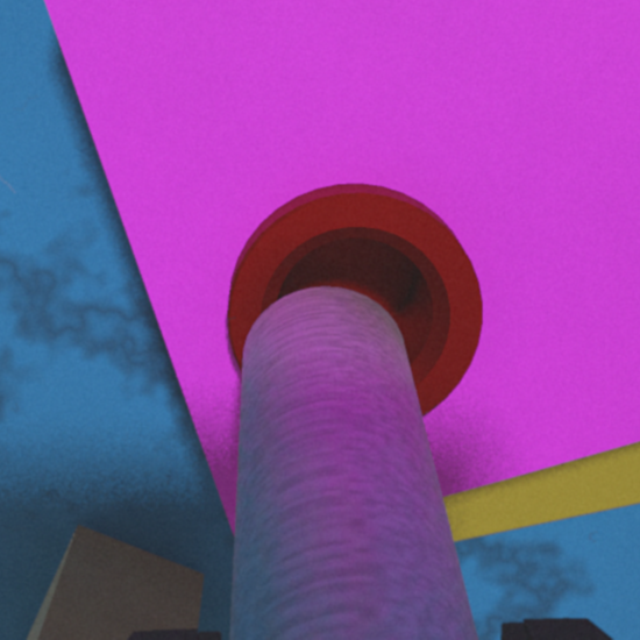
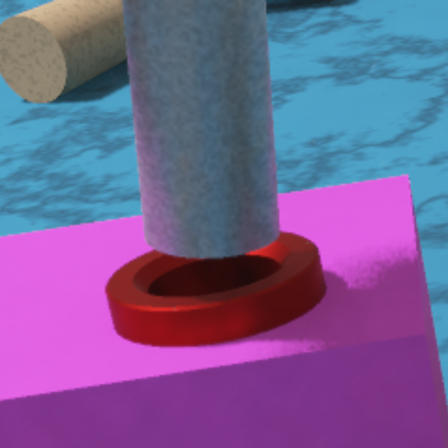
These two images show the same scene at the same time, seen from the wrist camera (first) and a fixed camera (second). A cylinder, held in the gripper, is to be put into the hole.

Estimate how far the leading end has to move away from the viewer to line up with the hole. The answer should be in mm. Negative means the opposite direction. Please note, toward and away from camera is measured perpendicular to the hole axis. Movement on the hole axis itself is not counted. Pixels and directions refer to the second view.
4.7
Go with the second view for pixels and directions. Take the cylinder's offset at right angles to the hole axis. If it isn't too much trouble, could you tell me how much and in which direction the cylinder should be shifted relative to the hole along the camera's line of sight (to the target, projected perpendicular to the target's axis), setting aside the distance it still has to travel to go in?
4.7 mm away from the camera
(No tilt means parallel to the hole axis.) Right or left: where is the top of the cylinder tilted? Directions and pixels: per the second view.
right
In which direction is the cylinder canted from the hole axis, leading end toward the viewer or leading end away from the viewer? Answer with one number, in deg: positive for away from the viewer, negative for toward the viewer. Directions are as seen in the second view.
3
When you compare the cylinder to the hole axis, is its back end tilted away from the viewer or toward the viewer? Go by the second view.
toward
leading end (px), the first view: [324, 361]
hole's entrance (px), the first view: [355, 319]
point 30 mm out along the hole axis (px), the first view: [379, 427]
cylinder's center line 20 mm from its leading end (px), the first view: [334, 463]
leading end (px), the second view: [212, 233]
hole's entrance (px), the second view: [212, 266]
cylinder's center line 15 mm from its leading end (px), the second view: [204, 126]
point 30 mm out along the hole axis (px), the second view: [165, 53]
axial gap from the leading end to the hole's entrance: 6.2 mm
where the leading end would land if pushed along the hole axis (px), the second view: [221, 276]
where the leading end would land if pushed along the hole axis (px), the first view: [321, 342]
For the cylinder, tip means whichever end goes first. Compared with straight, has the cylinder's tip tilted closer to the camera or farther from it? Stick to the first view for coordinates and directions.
Closer to the camera.
